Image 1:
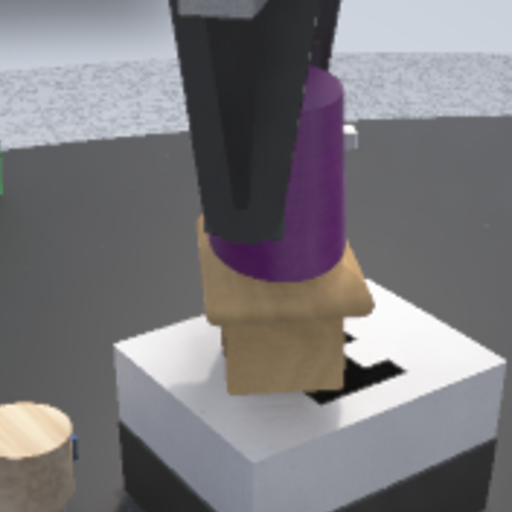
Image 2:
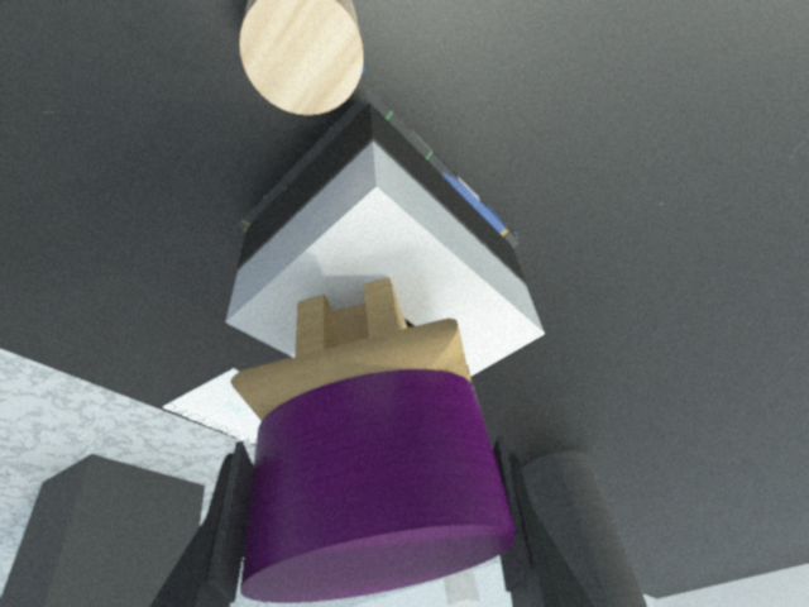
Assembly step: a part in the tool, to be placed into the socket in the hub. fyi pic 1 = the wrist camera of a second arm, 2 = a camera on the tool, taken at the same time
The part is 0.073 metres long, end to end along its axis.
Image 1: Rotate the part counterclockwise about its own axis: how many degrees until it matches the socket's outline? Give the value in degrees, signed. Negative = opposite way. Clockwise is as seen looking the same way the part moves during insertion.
30
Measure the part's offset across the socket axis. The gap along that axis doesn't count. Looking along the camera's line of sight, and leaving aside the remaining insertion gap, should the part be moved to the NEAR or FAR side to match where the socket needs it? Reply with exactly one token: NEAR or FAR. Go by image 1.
FAR
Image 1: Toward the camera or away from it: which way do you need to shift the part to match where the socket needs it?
Away
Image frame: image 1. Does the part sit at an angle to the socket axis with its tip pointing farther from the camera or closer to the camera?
closer
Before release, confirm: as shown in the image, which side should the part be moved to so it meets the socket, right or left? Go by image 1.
Right
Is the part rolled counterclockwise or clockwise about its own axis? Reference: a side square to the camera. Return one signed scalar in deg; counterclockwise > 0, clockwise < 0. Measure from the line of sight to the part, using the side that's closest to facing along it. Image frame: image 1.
5
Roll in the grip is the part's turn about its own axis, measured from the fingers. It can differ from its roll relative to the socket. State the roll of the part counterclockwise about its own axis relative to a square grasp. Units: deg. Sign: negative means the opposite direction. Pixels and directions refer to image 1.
15
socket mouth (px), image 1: [331, 364]
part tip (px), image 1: [280, 366]
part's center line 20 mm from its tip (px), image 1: [278, 294]
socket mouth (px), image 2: [376, 341]
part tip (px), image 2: [357, 319]
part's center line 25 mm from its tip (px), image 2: [362, 382]
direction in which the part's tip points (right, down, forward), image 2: [-0.13, -0.69, 0.72]
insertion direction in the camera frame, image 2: [-0.08, -0.72, 0.69]
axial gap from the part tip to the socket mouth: 1.2 mm
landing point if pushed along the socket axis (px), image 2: [357, 316]
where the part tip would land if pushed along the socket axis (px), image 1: [280, 370]
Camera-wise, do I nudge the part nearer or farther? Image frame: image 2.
farther
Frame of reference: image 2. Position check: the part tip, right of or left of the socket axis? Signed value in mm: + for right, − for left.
-5.7
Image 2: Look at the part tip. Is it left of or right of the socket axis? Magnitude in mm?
5.7 mm left
